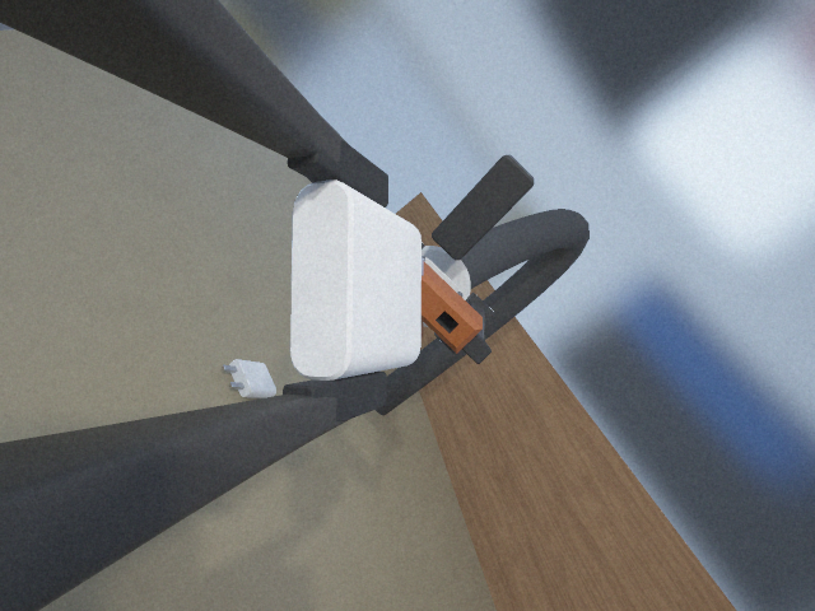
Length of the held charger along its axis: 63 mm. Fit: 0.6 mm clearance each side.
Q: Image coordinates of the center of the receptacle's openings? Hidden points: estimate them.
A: x=425, y=301
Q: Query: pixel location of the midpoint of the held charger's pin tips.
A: x=418, y=298
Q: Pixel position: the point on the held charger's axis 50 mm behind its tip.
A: x=348, y=284
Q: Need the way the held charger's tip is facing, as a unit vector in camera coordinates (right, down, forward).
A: [0.37, 0.04, 0.93]
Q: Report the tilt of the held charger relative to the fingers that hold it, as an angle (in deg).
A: 0.0°
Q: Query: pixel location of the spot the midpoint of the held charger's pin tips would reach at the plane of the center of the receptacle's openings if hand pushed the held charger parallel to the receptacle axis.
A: x=420, y=296
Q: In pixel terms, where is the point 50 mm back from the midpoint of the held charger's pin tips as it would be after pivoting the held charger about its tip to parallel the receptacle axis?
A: x=391, y=333
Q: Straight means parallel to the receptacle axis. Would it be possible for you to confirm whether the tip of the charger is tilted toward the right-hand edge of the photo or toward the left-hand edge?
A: It is tilted toward the right-hand edge.
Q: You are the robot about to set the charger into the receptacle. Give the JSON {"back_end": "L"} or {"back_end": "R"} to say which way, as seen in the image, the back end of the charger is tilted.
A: {"back_end": "L"}
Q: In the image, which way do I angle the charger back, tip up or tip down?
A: Tip up
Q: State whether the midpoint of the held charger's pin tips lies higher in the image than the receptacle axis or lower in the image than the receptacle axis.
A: Higher
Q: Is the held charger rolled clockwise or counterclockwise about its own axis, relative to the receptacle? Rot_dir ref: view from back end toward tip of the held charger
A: Clockwise
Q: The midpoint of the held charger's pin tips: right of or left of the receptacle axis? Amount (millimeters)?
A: Left, 2.0 mm
